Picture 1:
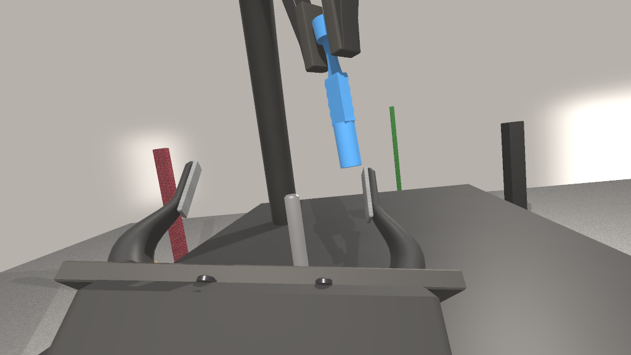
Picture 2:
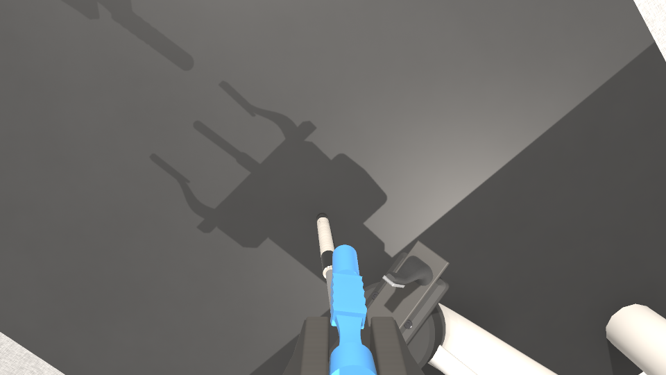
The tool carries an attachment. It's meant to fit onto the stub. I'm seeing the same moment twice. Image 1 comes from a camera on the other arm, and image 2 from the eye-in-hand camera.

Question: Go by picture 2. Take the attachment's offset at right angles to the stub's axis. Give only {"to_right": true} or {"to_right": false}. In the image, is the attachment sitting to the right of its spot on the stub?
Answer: {"to_right": true}
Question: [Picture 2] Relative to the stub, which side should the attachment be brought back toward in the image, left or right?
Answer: Left
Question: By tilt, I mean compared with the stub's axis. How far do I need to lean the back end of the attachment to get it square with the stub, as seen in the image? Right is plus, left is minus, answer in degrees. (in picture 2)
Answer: 5°
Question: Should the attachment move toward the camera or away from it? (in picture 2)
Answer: away
